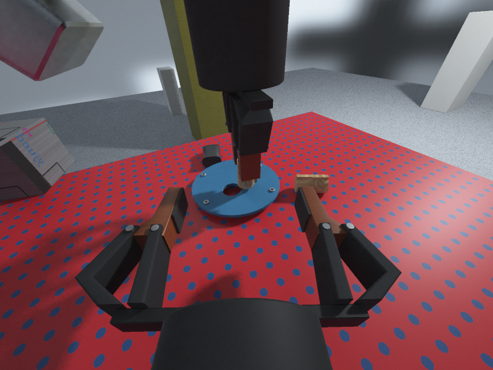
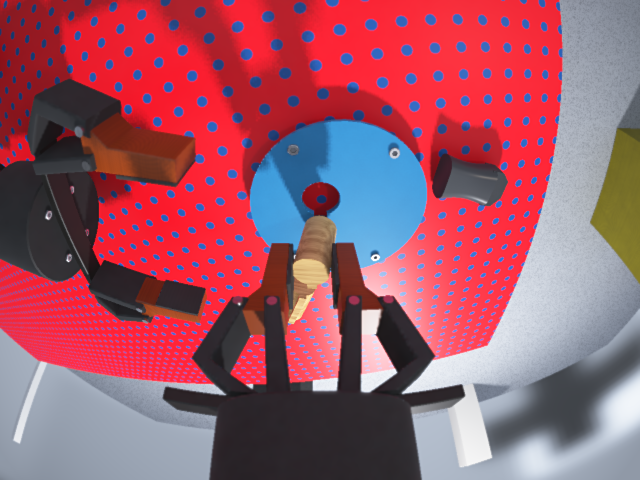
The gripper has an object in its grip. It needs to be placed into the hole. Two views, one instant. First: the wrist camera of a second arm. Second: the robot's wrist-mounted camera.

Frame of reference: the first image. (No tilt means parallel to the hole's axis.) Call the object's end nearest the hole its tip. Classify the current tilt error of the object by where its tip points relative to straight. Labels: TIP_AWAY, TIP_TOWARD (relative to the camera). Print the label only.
TIP_AWAY
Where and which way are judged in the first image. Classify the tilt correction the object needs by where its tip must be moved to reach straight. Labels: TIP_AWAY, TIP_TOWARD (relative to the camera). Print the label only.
TIP_TOWARD
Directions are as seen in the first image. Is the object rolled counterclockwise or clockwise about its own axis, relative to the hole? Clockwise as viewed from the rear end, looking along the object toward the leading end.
counterclockwise
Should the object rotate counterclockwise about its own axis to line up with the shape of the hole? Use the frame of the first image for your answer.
no
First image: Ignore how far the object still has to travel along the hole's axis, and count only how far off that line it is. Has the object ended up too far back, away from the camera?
Yes
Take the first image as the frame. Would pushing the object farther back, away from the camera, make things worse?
Yes
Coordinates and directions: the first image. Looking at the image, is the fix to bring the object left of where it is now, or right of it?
The fix is to bring it left.
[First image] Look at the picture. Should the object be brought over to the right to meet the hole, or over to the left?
left
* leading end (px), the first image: x=245, y=183
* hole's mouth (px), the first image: x=231, y=189
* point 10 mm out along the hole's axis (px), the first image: x=231, y=182
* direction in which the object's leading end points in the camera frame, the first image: [-0.02, 0.66, 0.75]
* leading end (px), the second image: x=320, y=228
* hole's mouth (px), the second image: x=320, y=199
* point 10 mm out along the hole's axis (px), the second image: x=321, y=208
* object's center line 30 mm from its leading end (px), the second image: x=312, y=263
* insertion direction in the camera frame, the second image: [-0.02, -0.64, 0.76]
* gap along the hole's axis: 6 mm
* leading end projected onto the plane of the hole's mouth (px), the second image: x=320, y=223
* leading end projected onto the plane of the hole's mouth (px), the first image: x=246, y=186
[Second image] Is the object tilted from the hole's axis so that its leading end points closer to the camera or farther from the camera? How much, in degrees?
closer, 0.7°
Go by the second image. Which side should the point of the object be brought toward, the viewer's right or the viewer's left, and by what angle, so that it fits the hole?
The viewer's left, 9.7°
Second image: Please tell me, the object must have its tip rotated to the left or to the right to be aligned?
To the left.
